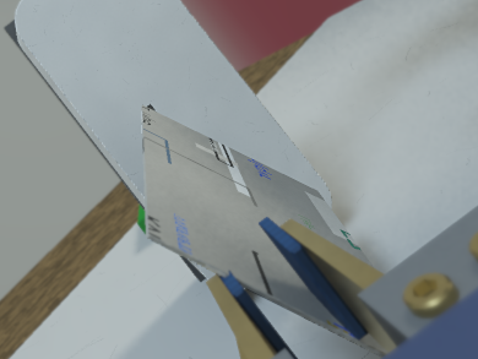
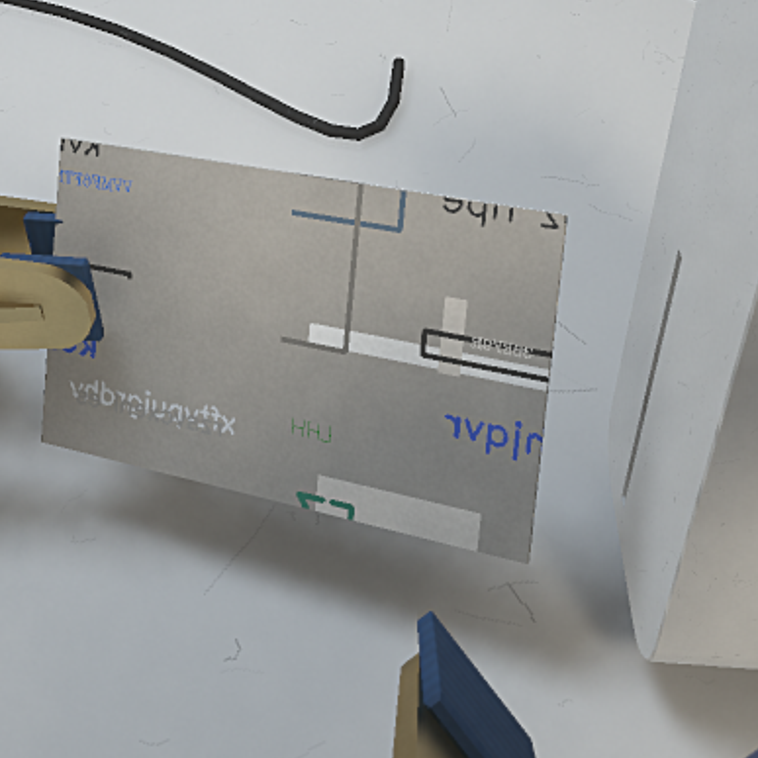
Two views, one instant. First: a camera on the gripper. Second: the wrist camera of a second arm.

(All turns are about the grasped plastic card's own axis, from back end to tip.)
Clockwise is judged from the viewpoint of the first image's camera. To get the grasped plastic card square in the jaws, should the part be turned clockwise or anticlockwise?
clockwise
